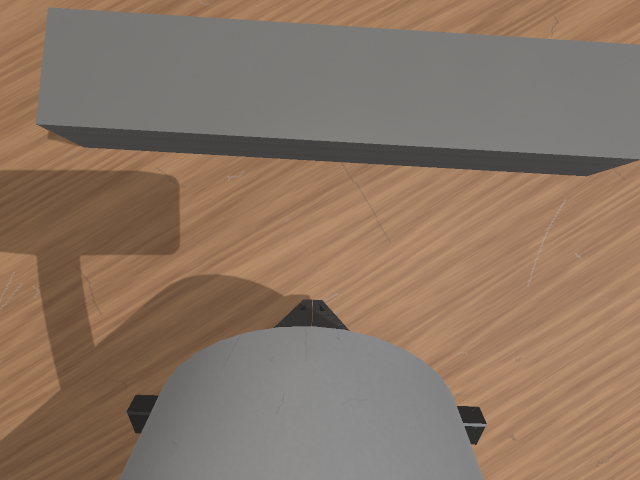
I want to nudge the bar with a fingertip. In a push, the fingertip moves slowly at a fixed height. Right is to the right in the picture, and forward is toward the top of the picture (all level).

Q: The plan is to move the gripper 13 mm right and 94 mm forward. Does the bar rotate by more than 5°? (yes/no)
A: no
